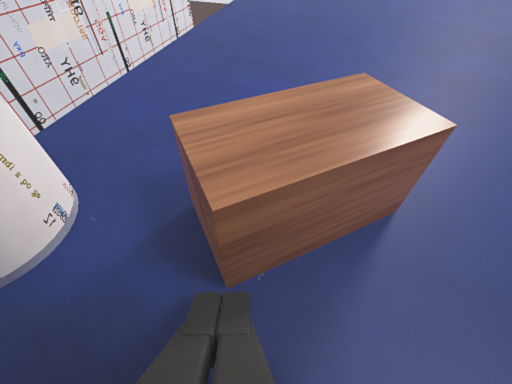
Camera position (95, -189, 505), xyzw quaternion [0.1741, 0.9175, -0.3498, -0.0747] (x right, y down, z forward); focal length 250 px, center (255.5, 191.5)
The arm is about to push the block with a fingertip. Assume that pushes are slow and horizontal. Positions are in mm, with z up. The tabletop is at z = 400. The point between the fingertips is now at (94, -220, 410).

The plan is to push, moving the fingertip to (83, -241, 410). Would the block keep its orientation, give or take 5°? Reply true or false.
false

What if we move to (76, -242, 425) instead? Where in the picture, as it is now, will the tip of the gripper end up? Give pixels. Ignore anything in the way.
(249, 223)

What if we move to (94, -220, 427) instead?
(218, 289)
